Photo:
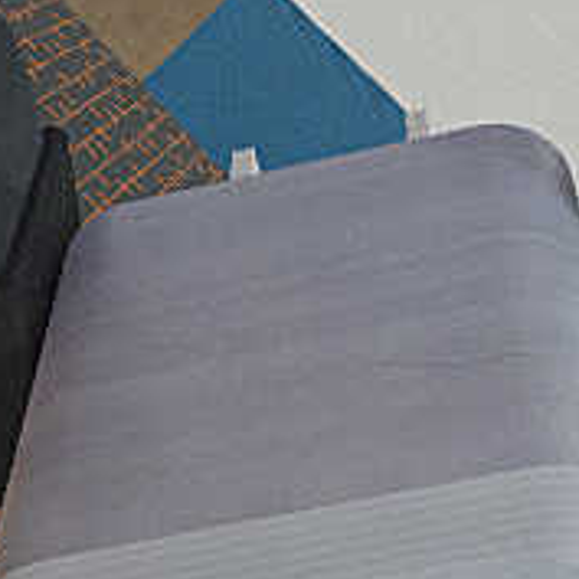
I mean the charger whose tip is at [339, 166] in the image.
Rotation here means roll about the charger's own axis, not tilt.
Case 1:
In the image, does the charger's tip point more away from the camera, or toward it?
away

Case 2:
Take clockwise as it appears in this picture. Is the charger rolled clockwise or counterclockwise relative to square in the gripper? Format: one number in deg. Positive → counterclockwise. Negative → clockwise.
11

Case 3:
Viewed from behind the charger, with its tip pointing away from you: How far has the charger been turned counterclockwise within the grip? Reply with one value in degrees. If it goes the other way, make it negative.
11

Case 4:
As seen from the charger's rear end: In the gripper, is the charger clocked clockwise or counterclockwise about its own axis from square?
counterclockwise
